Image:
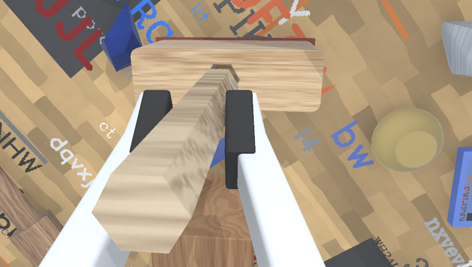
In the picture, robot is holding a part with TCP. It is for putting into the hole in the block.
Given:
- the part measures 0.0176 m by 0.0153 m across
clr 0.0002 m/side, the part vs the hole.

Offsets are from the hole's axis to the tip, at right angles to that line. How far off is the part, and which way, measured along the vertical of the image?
3 mm toward the top
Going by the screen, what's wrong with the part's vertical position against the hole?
It's high
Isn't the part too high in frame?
Yes
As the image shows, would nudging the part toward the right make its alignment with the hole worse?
Yes
